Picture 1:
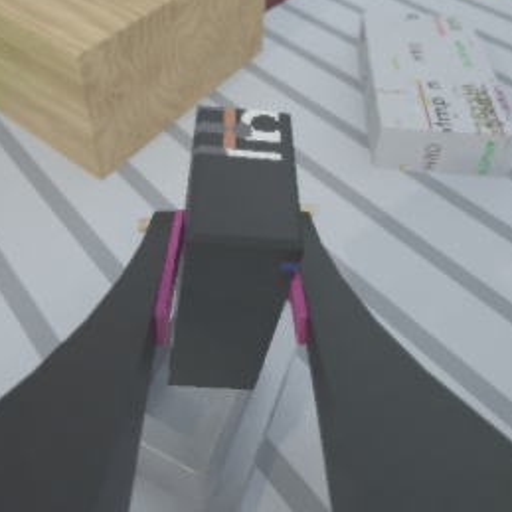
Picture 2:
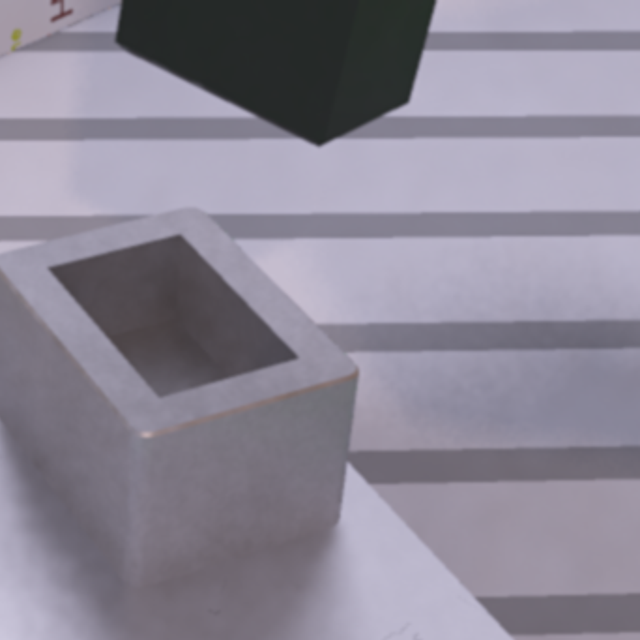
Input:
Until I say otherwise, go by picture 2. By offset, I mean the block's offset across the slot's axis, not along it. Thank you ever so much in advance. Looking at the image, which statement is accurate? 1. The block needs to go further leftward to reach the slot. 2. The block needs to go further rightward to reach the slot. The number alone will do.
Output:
1
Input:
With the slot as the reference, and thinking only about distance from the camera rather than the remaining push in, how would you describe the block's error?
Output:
Further from the camera than the target
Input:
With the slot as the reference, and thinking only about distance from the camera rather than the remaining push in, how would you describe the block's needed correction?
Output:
Closer to the camera
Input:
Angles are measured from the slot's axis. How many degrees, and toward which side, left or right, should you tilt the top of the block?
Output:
7 degrees, left
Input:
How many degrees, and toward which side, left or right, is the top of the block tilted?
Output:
7 degrees, right
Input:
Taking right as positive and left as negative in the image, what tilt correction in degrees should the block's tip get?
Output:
7°
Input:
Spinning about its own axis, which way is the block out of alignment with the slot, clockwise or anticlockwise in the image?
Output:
It's out anticlockwise.
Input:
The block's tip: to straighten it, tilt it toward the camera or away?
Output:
Away, by 4°.
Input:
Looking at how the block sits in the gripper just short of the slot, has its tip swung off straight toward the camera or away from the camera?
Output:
Its tip has swung 4° toward the camera.
